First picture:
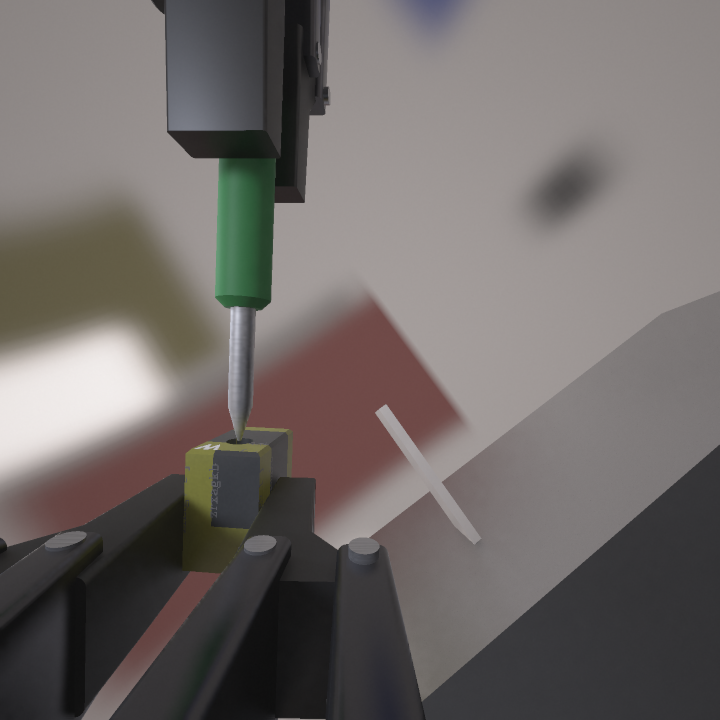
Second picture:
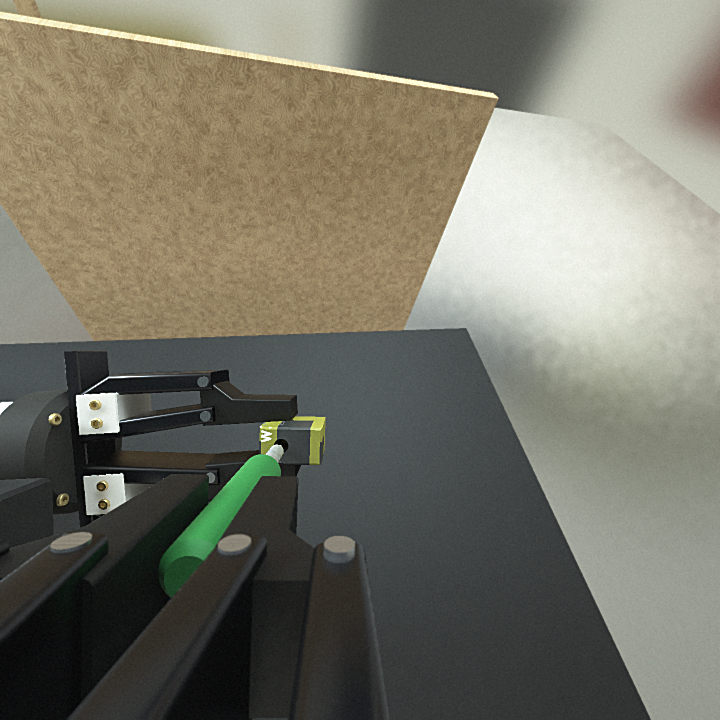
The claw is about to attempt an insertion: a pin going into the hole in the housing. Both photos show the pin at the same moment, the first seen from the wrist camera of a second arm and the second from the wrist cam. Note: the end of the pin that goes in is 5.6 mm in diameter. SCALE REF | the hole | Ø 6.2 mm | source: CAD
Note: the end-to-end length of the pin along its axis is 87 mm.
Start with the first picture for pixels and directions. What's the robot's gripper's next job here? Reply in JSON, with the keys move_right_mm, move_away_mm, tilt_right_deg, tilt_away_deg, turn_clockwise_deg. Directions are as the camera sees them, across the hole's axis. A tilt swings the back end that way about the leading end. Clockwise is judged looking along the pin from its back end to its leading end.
{"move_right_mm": 0.1, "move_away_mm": 0.2, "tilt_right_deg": 0, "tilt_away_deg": 0, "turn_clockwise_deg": 0}
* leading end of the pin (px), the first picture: (239, 440)
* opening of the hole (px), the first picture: (239, 441)
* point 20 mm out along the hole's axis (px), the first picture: (242, 356)
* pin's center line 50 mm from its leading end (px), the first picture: (245, 226)
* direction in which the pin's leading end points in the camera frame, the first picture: [-0.04, 1.00, 0.02]
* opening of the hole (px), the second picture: (281, 445)
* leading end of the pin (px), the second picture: (280, 445)
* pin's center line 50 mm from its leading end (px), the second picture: (247, 493)
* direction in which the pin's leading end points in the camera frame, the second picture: [-0.05, -0.04, 1.00]
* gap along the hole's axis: 0.2 mm
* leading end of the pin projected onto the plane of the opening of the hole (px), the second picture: (280, 445)
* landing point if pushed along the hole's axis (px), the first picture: (239, 441)
